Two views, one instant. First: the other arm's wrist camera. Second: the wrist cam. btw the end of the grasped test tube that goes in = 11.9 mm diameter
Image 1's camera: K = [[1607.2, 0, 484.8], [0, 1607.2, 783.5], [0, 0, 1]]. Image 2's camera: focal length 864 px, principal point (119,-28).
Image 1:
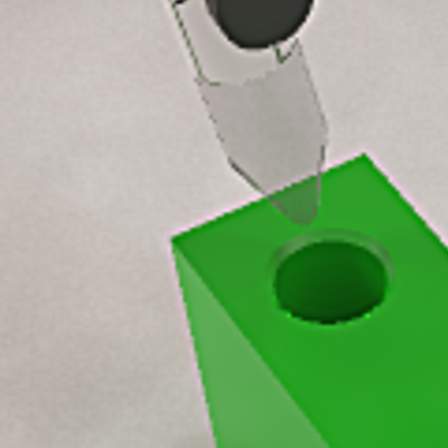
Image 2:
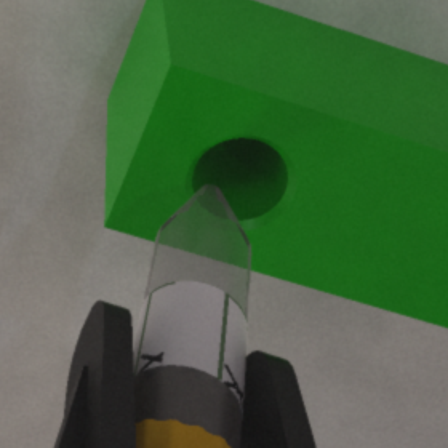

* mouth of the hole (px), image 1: (329,275)
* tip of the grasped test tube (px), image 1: (304,217)
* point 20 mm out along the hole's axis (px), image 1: (314,135)
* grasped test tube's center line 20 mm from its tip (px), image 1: (250,67)
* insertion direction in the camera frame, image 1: [0.00, 0.48, 0.88]
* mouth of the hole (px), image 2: (240,184)
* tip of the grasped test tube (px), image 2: (210,193)
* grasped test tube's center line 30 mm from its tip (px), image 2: (186,378)
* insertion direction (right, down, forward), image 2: [0.00, -0.33, 0.94]
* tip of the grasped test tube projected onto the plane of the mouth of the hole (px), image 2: (207,173)
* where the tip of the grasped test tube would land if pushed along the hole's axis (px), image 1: (308,248)
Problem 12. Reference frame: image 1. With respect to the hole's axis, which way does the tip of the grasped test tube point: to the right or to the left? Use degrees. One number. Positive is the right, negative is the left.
+11
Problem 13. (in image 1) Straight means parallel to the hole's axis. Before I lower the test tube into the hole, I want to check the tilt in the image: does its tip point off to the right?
Yes
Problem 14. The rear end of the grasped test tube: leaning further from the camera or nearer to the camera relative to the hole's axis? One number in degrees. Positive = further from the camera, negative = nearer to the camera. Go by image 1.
+4
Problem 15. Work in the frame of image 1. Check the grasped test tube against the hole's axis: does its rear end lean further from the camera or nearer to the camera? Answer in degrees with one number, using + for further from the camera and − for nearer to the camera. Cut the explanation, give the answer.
+4
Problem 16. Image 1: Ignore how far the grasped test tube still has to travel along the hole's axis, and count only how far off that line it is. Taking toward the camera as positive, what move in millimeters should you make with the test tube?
5 mm
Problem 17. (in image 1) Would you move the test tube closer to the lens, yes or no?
Yes
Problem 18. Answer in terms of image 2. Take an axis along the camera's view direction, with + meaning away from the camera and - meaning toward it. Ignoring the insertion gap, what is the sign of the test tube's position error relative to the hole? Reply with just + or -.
-
